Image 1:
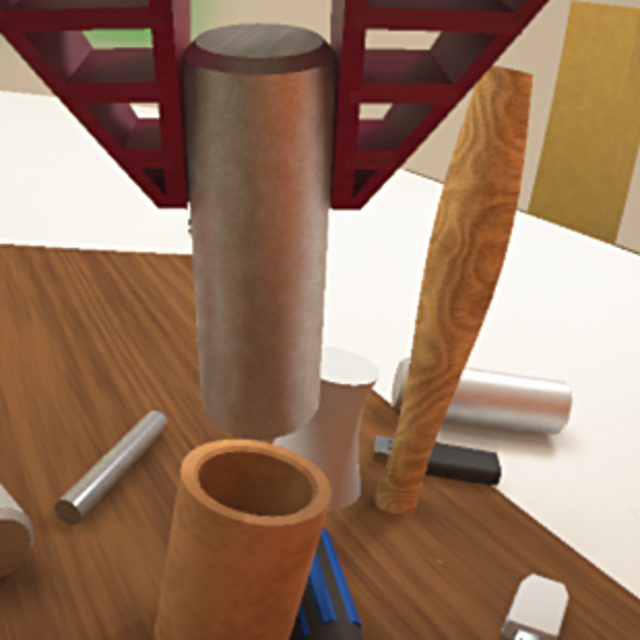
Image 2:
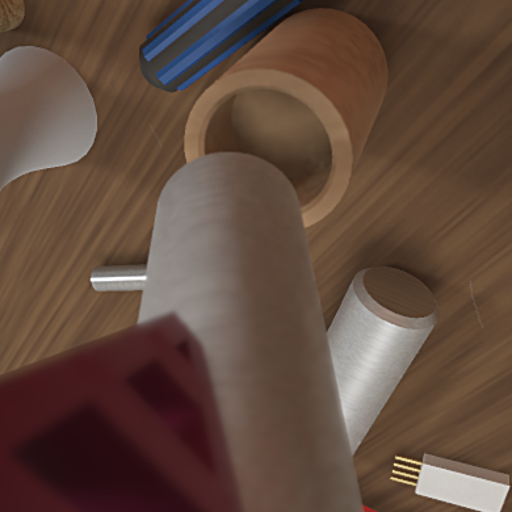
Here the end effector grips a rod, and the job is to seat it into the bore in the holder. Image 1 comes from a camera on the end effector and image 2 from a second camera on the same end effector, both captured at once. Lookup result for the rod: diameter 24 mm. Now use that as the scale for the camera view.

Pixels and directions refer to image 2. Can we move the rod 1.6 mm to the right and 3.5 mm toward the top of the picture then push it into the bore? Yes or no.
No. Tilt the rod's tail end 19 deg to the left, pivoting on its tip. Then make that move, and slide it straight in.
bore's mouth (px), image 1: (256,479)
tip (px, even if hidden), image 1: (260,404)
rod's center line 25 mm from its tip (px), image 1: (260,308)
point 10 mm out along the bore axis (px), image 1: (265,440)
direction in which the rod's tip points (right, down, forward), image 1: [0.00, 0.91, 0.42]
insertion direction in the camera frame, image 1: [-0.18, 0.97, 0.15]
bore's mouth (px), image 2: (264,156)
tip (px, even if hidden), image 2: (228,212)
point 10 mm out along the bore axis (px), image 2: (249,178)
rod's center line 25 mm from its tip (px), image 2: (229,302)
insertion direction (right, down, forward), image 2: [0.33, -0.53, 0.78]
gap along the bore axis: 16.6 mm
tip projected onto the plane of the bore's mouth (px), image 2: (256,172)
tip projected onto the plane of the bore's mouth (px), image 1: (246,469)
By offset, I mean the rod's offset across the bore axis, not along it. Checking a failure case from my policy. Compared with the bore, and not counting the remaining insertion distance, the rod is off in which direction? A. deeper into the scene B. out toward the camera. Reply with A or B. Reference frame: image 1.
A
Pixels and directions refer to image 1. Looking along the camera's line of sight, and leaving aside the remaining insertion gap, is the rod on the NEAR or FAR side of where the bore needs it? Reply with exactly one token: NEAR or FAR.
FAR
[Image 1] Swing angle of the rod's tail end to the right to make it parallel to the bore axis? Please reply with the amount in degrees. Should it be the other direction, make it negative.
8
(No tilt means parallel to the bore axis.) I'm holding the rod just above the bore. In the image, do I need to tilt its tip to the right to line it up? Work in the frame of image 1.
No
